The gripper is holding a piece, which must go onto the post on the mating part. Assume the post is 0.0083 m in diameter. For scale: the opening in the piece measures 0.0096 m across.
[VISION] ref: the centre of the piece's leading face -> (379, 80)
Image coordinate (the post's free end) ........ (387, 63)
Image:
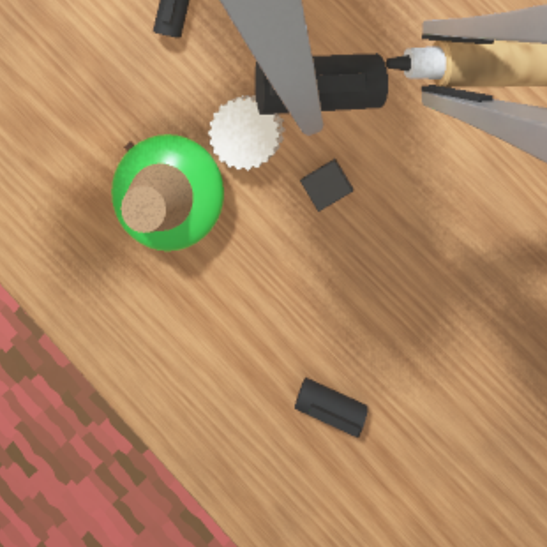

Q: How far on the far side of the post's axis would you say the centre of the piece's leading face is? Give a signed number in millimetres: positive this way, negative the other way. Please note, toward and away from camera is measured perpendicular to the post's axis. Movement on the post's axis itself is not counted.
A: 1
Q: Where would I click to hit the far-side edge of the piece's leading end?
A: (370, 80)
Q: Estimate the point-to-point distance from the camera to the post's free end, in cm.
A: 17.4 cm
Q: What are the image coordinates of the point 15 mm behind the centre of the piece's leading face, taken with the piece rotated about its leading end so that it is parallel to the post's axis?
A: (320, 81)
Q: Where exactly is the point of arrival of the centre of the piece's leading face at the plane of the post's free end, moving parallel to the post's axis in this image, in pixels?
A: (387, 80)
